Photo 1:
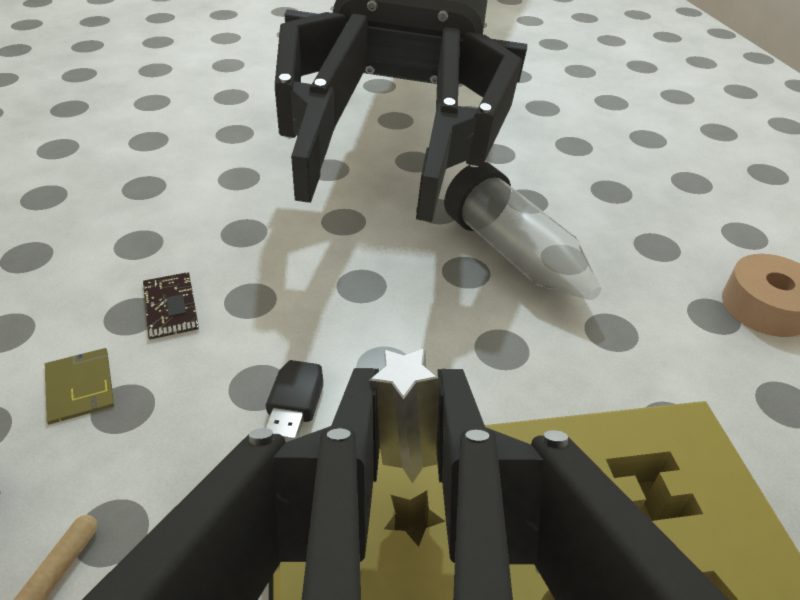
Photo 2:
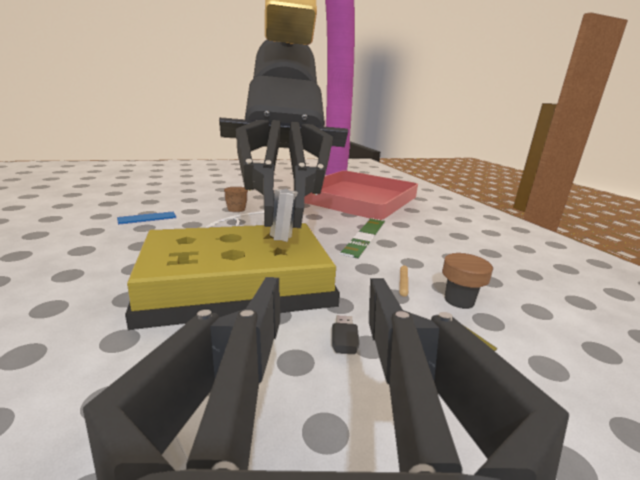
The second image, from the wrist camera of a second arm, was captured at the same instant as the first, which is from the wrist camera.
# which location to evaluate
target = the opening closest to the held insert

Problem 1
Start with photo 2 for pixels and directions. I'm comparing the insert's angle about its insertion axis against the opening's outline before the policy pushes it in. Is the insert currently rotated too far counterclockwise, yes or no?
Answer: No.
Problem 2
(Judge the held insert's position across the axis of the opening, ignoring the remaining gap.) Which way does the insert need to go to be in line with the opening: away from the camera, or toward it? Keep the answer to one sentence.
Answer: It needs to go away from the camera.
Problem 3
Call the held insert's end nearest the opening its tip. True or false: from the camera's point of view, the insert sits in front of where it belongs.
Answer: True
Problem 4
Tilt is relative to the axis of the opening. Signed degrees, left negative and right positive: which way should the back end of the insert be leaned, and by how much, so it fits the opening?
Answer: -5.8°
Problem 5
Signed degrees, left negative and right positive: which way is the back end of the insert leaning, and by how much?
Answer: +5.8°
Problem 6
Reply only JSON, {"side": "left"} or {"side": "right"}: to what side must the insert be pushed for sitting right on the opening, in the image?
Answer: {"side": "left"}
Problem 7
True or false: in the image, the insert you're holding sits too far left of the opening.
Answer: False
